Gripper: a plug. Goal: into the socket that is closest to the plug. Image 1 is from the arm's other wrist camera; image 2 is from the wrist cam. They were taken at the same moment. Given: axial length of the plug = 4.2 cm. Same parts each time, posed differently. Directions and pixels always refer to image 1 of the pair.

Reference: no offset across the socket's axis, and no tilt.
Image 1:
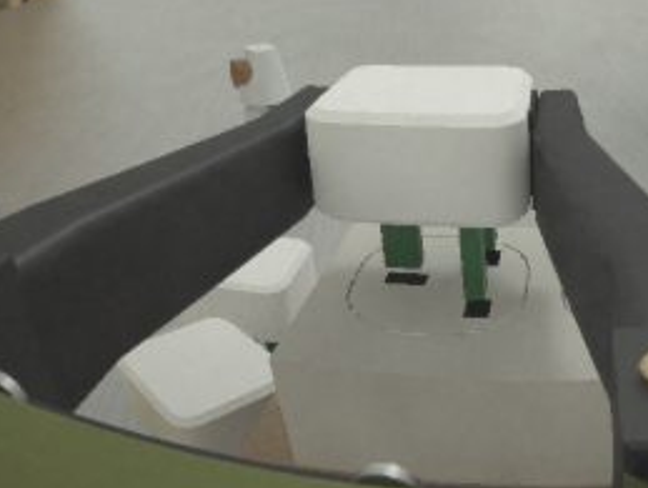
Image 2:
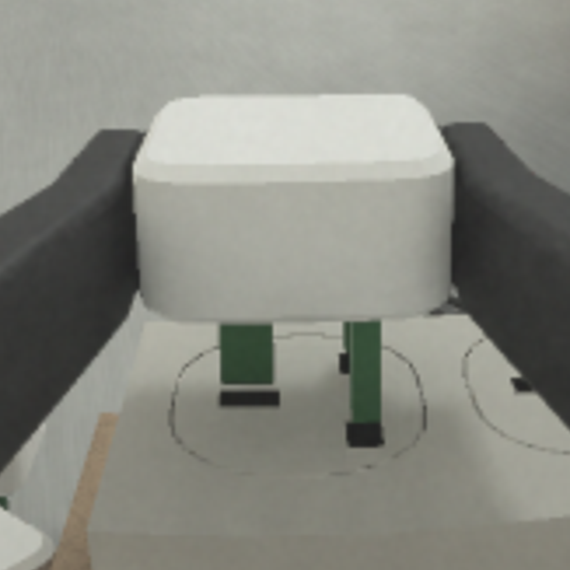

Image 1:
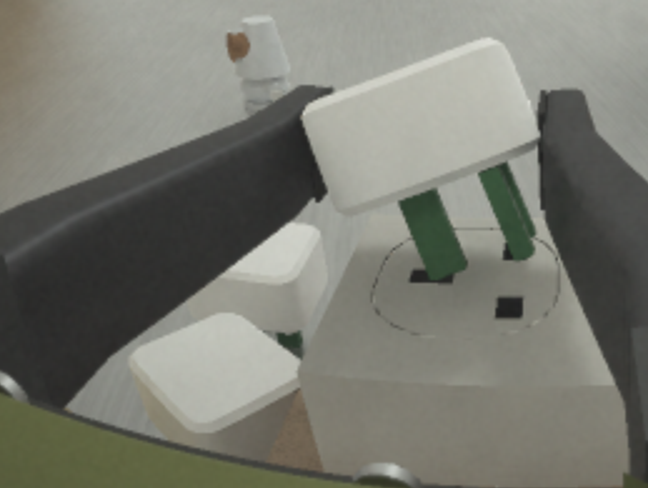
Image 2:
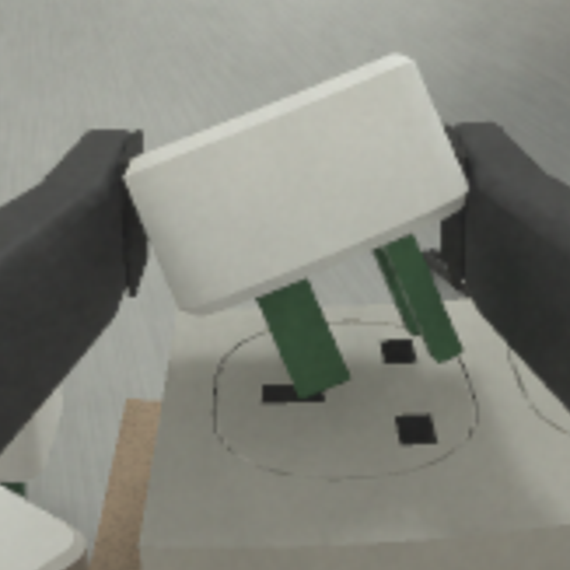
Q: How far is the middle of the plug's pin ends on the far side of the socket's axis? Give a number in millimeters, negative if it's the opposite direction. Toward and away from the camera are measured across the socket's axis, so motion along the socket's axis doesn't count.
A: -3
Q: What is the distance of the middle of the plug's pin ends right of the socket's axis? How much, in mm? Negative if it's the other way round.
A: +4
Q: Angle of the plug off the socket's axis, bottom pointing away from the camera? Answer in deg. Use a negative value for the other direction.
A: -23.0
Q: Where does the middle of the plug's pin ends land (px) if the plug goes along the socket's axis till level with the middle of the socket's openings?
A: [486, 285]

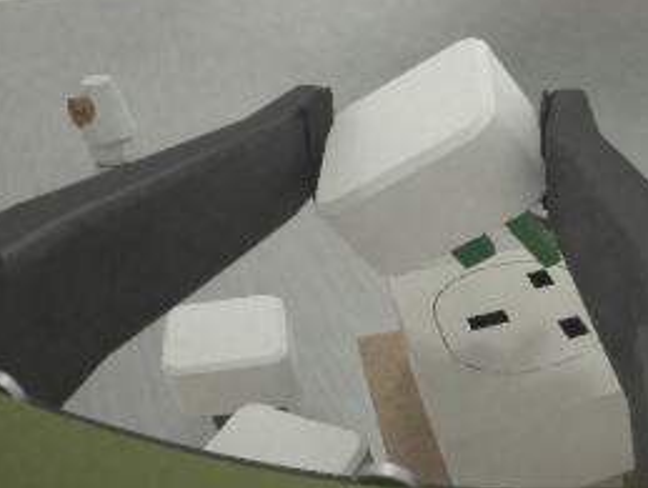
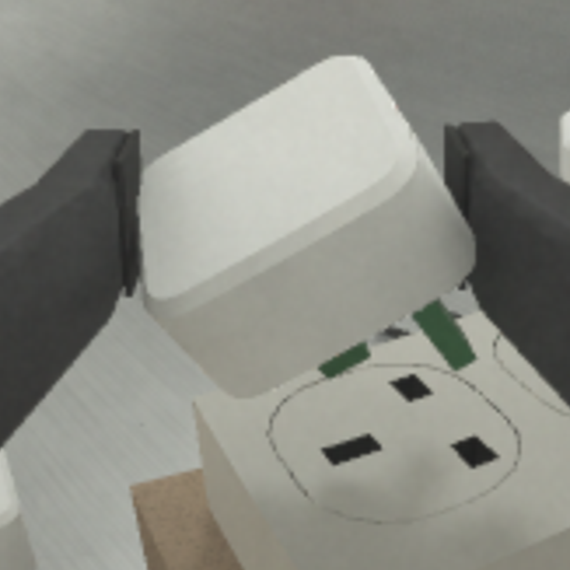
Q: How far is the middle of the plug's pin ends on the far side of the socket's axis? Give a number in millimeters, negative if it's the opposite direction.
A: 0
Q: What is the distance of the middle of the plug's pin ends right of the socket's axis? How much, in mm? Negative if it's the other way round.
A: 0
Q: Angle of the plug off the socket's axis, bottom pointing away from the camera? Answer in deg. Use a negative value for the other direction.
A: +9.6
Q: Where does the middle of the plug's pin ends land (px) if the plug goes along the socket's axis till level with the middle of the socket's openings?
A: [518, 312]

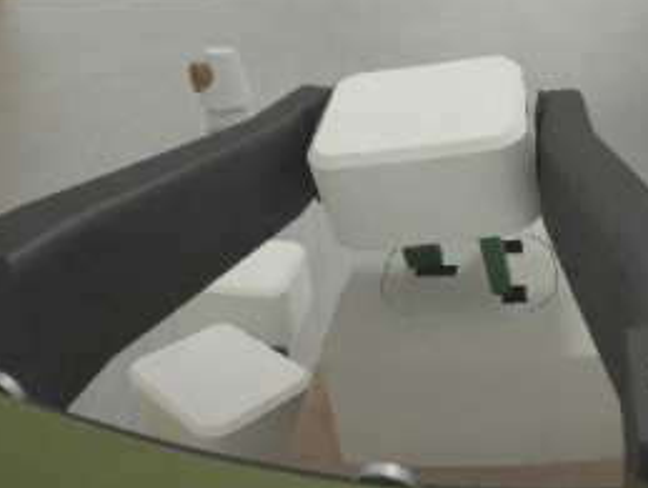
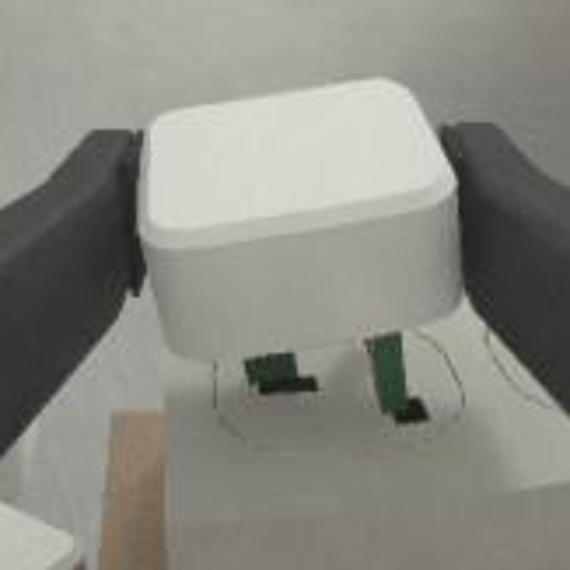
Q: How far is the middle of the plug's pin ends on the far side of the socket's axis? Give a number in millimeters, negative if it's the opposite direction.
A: +1
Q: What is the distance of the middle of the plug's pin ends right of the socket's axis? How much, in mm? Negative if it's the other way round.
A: -2
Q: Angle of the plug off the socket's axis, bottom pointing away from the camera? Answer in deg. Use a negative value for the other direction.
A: +10.6
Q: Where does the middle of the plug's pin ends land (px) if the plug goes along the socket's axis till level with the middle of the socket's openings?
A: [459, 268]

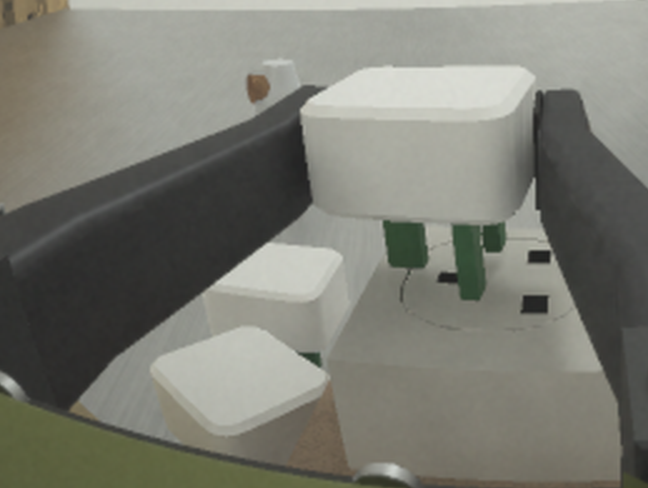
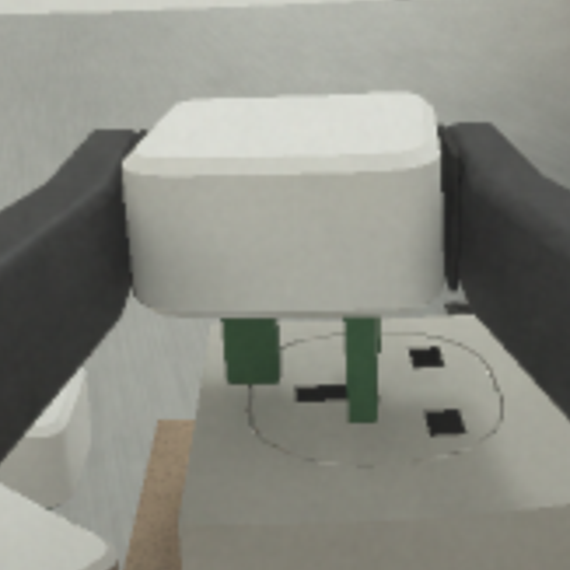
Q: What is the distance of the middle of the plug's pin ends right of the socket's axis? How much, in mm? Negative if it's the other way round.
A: -11
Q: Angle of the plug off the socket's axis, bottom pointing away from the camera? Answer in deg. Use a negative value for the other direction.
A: -0.4
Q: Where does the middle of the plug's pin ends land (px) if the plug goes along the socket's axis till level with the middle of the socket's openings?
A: [443, 280]
